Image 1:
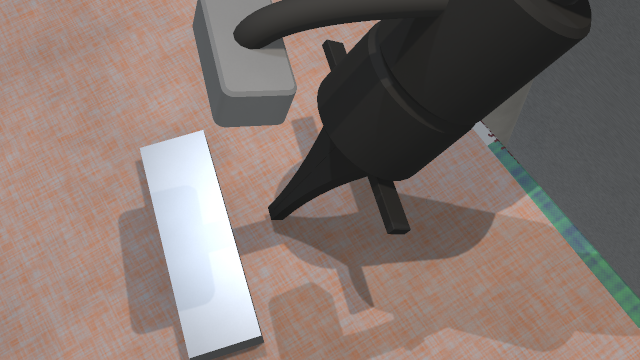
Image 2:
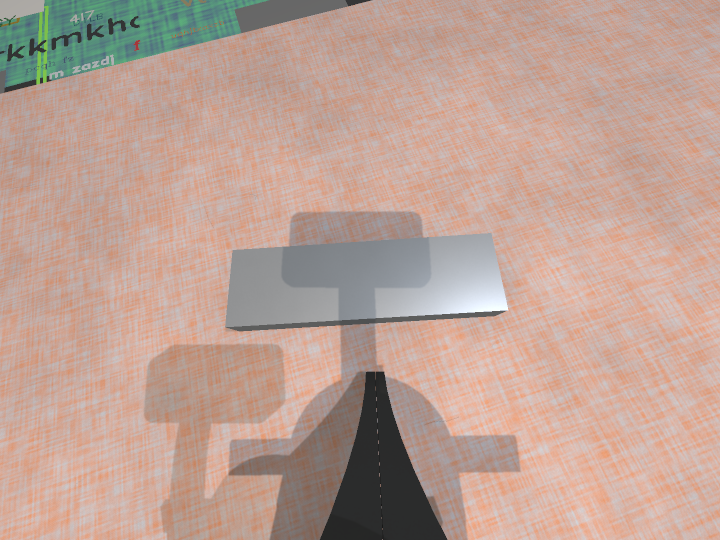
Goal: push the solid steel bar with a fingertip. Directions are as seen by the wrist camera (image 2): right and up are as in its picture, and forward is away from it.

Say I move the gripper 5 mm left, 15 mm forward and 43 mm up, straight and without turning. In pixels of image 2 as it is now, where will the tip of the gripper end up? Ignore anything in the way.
(365, 288)

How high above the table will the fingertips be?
7 mm

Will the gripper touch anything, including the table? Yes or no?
Yes

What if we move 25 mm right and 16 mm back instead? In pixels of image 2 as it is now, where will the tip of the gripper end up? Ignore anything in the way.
(432, 389)
